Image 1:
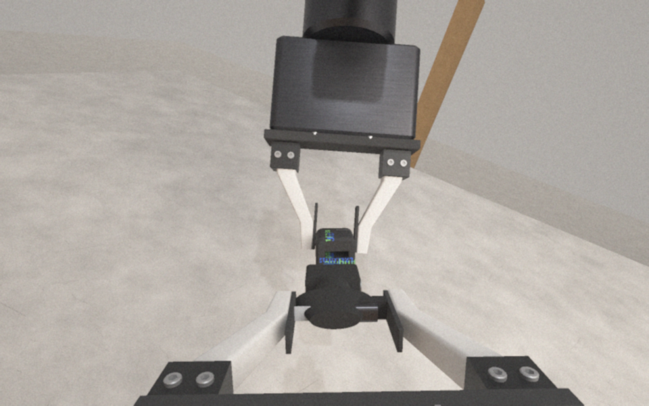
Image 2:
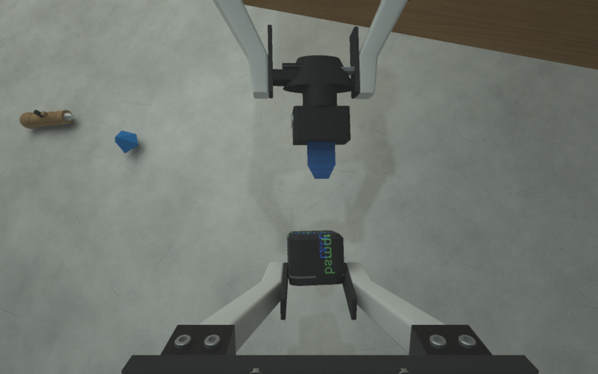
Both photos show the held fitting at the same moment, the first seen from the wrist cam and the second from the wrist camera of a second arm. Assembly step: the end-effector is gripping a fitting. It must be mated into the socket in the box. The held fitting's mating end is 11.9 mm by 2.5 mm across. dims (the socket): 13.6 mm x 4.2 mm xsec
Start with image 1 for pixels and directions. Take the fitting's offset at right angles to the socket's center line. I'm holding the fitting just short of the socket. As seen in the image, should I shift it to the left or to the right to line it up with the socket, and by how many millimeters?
To the right, 3.7 mm
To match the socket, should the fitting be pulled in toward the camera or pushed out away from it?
Pushed out
